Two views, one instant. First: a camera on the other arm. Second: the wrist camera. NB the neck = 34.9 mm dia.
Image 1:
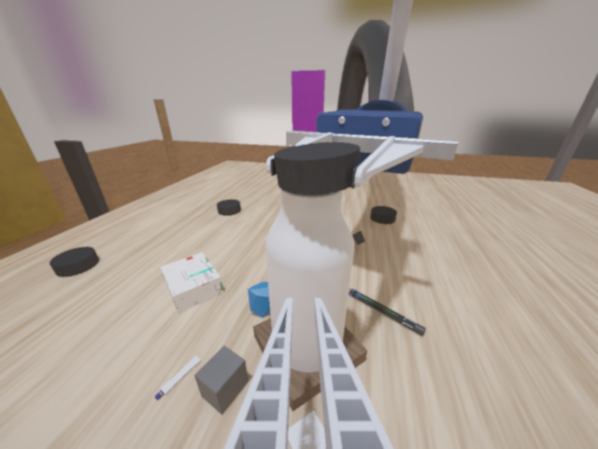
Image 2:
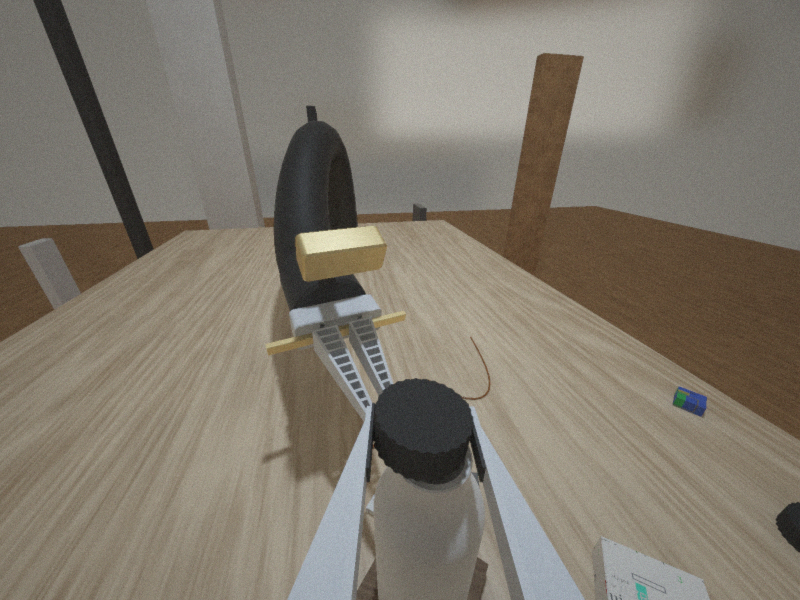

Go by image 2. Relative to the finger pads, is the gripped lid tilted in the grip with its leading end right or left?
Left
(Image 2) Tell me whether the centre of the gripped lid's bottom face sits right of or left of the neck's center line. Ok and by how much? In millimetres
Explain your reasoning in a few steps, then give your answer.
Leading end at x=419, y=436, neck at x=432, y=452
Gap along the axis ≈ 4.7 mm
Pushed straight on, it lands at x=419, y=443
Its miss has a component of 14.1 px left
Scale that way ≈ 2.24 px/mm
Offset = 14.1 / 2.24 = 6.3 mm
Answer: Left, 6.3 mm
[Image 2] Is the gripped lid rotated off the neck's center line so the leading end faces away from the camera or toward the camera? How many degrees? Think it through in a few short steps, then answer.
Leading end at x=419, y=436
10 mm back along its center line: x=422, y=420
If it were straight, that would be at x=420, y=420
The difference has a component of 1.0 px away from the camera
At about 1.85 px/mm, that's 1.0 / 1.85 = 0.5 mm
Its top leans asin(0.5 / 10) = 3° that way, so its leading end points toward the camera
Answer: Toward, 3°
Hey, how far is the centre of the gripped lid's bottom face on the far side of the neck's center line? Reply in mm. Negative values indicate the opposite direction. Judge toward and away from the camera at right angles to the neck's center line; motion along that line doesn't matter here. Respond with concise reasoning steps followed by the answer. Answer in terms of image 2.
Image 2: leading end at x=419, y=436, neck at x=432, y=452
Image 1: leading end at x=317, y=180, neck at x=311, y=185
Let g be the gap along the axis, d the offset away from image 2's camera, and s the offset to the right in image 2
s ≈ -6.3 mm
In image 2 it looks 5.4 mm out along the axis: 0.6 g + 0.8 d + 0.03 s = 5.4
In image 1 it looks 2.4 mm out along the axis: 0.95 g - 0.27 d + 0.17 s = 2.4
Solving: g = 4.6 mm, d = 3.5 mm
Answer: 3.5
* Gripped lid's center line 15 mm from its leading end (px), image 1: x=316, y=151
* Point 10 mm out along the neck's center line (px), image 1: x=311, y=167
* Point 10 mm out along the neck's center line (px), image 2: x=434, y=436
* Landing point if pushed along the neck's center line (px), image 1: x=317, y=188
